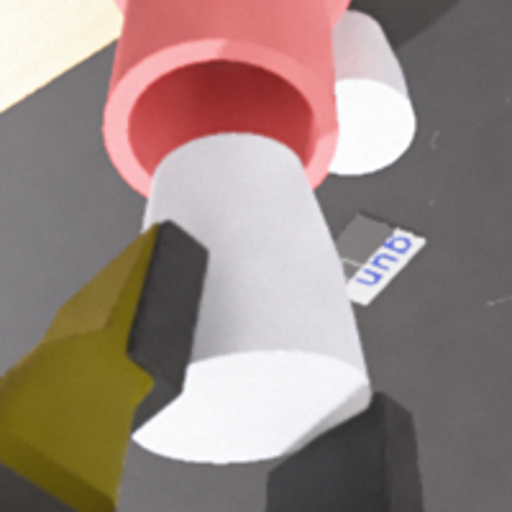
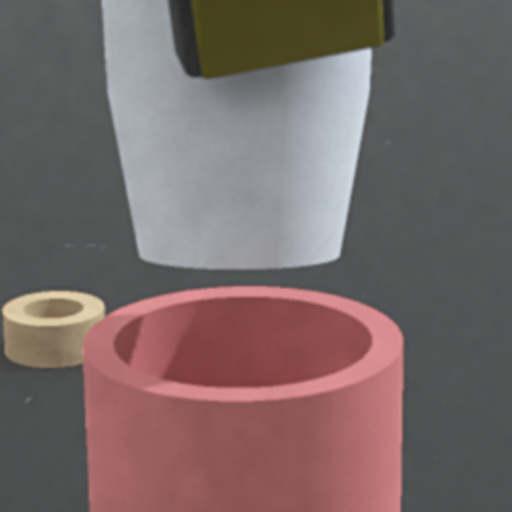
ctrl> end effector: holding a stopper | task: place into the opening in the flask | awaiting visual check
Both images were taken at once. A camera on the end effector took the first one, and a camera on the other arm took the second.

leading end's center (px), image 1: (229, 183)
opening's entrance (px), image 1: (223, 136)
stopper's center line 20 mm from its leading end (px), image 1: (239, 295)
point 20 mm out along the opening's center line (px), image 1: (220, 226)
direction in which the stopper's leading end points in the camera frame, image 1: [-0.16, -0.78, 0.61]
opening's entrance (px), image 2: (243, 339)
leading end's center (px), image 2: (239, 254)
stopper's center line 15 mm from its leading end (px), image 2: (239, 123)
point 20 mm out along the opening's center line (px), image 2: (241, 173)
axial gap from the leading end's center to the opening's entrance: 9.9 mm
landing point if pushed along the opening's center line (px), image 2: (241, 335)
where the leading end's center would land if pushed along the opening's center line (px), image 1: (230, 140)
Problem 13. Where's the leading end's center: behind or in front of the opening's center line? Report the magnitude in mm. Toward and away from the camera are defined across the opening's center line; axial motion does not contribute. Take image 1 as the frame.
0.9 mm behind
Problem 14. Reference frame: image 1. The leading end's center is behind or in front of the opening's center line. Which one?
behind
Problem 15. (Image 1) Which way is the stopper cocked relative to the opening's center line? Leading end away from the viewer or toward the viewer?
toward
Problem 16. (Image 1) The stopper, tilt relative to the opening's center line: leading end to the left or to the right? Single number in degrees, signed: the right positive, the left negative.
-6
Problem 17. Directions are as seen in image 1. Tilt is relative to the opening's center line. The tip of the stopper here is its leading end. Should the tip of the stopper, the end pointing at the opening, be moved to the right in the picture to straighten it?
Yes
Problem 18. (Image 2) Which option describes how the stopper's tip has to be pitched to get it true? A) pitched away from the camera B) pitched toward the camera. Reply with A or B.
A
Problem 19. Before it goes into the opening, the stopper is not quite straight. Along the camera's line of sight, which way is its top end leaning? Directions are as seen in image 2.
Away from the camera
